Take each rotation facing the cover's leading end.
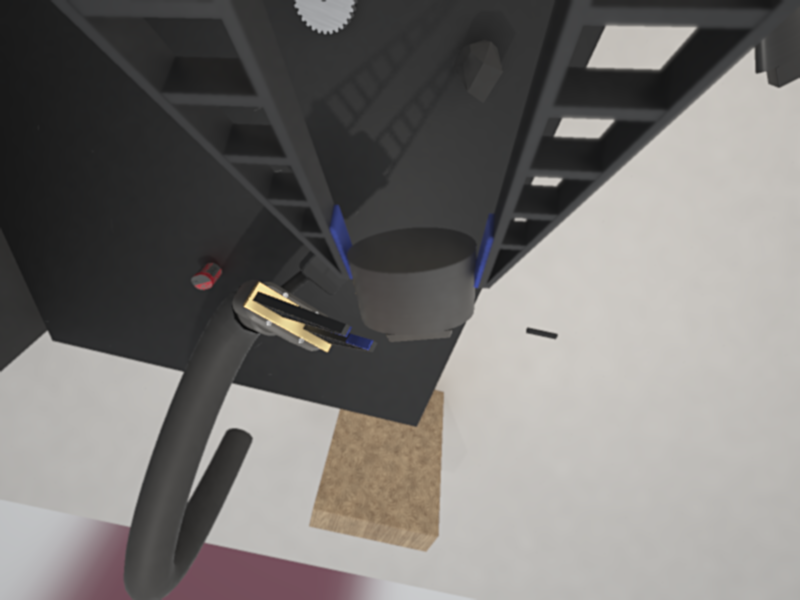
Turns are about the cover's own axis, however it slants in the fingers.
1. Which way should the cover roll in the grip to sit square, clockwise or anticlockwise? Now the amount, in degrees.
anticlockwise, 9°
